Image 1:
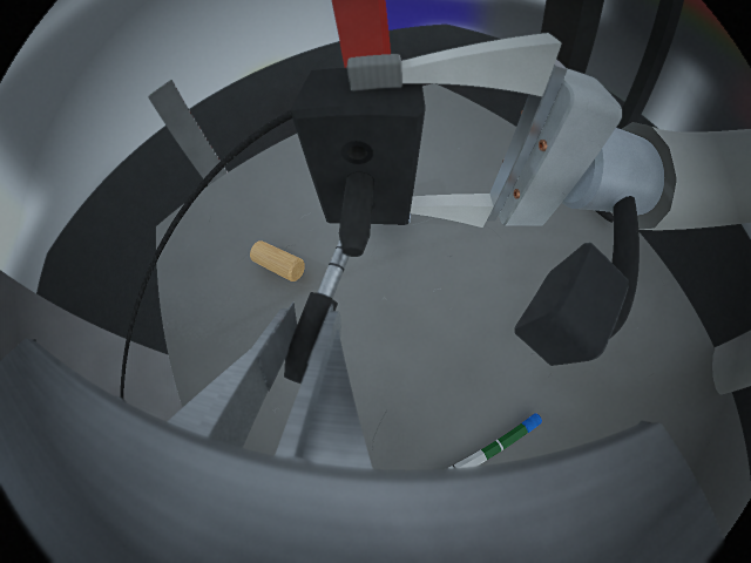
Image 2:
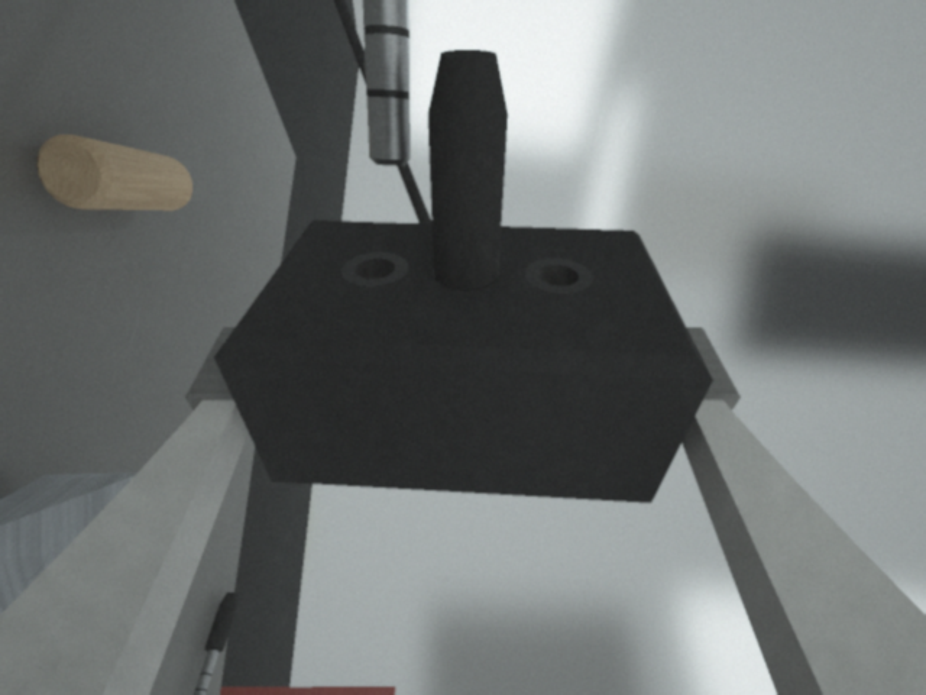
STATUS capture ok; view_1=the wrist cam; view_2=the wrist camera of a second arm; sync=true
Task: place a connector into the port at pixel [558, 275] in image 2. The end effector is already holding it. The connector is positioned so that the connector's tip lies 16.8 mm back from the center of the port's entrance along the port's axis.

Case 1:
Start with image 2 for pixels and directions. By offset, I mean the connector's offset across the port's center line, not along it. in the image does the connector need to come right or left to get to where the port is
right
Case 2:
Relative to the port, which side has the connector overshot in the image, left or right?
Left
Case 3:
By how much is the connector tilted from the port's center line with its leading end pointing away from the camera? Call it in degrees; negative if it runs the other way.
-15.0
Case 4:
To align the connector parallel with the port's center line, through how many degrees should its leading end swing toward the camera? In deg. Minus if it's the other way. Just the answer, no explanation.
-15.0
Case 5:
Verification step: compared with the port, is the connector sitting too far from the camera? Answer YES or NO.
YES
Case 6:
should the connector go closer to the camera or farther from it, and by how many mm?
closer to the camera, 3.8 mm
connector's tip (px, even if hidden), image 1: [351, 231]
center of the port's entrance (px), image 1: [357, 153]
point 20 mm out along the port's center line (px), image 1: [351, 196]
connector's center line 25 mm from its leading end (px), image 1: [328, 286]
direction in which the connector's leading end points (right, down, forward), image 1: [0.30, -0.89, 0.33]
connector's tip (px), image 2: [390, 164]
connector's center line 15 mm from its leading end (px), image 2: [387, 50]
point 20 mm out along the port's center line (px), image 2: [578, 154]
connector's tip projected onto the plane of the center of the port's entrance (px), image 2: [399, 260]
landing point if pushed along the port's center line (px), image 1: [355, 199]
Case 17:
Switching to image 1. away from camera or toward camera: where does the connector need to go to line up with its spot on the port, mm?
toward camera, 28.1 mm
